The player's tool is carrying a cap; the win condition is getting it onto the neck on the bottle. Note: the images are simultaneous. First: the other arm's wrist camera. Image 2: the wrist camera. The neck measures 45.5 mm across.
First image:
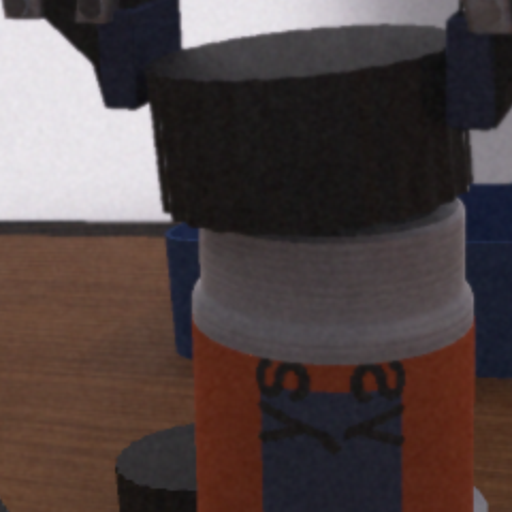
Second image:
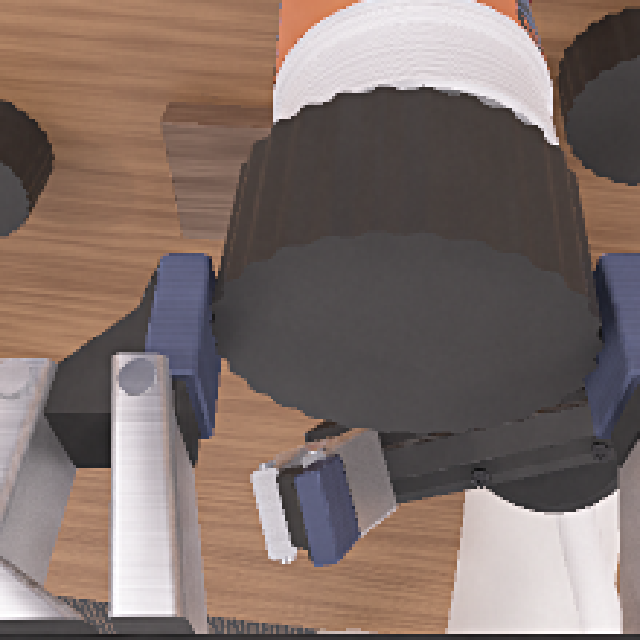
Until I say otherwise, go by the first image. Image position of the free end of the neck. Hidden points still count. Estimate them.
x=330, y=200
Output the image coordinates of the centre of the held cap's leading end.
x=315, y=187
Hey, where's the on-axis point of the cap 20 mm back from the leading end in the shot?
x=303, y=73
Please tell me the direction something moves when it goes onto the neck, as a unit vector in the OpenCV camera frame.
[0.03, 0.99, 0.15]
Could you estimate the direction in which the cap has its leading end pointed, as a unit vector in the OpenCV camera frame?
[0.11, 0.98, 0.15]
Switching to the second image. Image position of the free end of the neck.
x=418, y=190
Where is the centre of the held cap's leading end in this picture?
x=405, y=207
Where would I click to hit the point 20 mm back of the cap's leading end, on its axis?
x=402, y=321
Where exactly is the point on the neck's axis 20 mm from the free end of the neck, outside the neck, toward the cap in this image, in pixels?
x=428, y=298
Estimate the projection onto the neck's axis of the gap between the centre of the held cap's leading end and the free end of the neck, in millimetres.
2.4 mm
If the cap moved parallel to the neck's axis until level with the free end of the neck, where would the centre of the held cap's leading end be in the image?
x=404, y=196
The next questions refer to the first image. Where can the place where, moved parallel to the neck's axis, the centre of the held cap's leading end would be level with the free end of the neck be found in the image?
x=315, y=201
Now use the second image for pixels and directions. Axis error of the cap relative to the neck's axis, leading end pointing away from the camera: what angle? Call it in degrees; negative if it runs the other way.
-2
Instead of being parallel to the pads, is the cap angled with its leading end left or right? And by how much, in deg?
Right, 4 degrees
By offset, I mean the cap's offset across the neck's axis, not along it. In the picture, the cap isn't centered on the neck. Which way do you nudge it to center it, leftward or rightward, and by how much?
Rightward, 2.3 mm
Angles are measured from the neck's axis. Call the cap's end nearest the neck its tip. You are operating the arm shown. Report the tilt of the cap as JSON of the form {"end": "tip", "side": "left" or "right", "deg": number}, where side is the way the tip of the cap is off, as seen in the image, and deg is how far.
{"end": "tip", "side": "right", "deg": 5}
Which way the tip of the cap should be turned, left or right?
It should be turned to the left.
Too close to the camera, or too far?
Too far.
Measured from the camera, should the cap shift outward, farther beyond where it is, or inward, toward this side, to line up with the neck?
Inward
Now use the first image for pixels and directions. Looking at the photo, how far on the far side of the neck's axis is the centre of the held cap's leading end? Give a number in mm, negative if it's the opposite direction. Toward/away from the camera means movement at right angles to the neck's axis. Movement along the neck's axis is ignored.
-0.7
